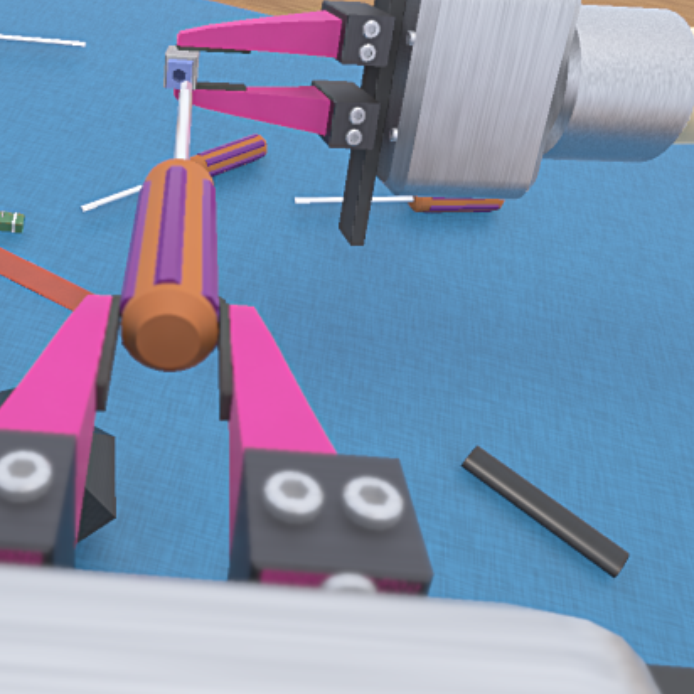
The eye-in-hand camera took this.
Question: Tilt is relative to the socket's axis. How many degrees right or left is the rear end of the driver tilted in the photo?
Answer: 2° right.
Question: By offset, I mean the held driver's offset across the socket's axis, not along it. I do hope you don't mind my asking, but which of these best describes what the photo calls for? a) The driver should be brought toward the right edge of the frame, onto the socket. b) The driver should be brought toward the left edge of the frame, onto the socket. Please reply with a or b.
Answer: b
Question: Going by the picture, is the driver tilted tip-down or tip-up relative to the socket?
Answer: tip-up
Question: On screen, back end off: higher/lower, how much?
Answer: Lower, 4°
